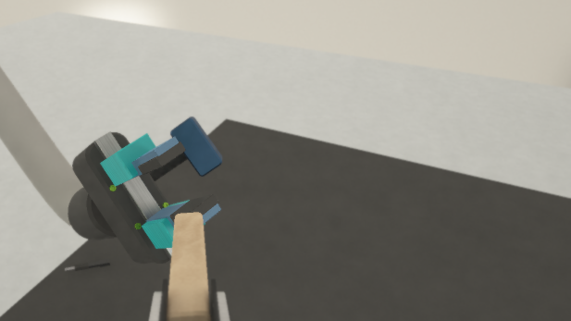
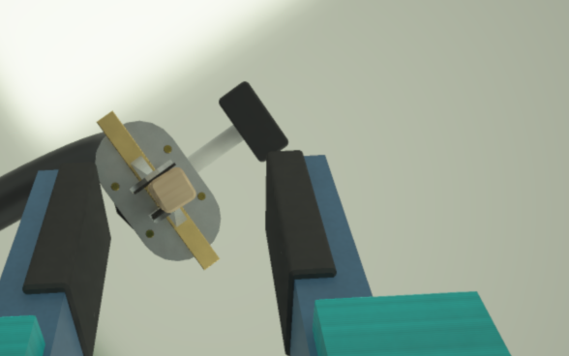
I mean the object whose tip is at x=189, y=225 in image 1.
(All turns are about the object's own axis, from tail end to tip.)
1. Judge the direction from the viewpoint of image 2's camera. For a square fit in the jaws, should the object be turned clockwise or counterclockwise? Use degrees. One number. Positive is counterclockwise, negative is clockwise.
4
